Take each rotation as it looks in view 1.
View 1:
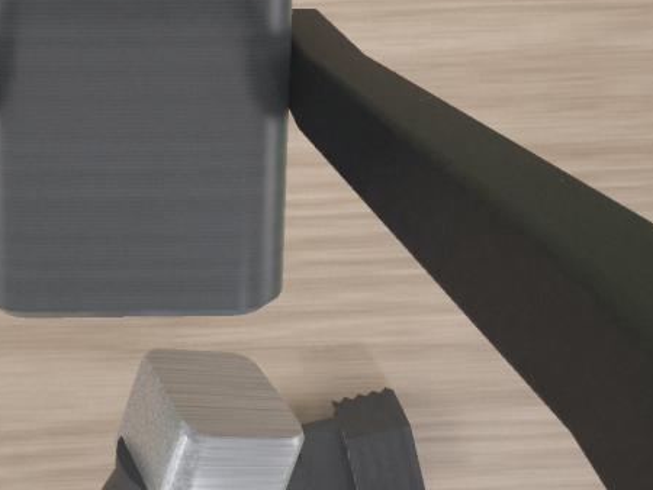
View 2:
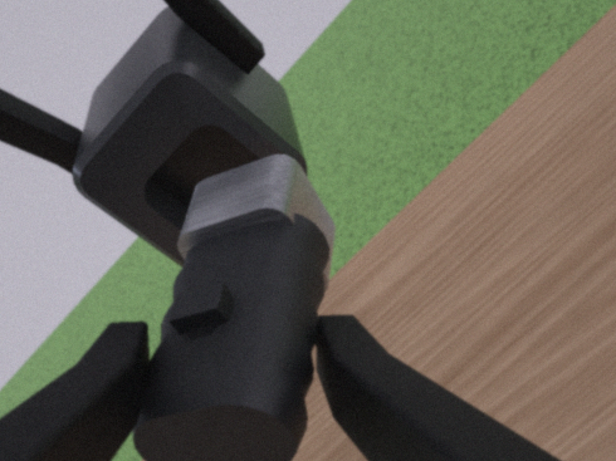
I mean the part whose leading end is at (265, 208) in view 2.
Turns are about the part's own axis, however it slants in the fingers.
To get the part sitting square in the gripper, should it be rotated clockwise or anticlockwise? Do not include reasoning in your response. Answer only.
anticlockwise
